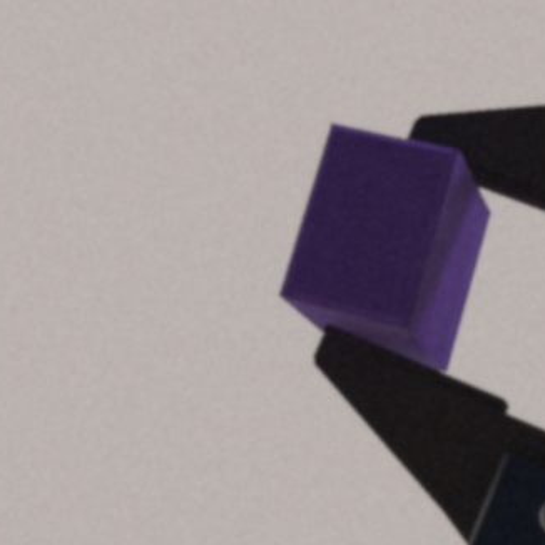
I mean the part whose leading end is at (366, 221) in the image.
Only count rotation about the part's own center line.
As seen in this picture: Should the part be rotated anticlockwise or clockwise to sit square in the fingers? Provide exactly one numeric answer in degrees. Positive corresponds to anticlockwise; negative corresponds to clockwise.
-8

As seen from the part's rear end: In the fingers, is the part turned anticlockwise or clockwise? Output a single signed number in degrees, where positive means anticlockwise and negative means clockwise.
-8
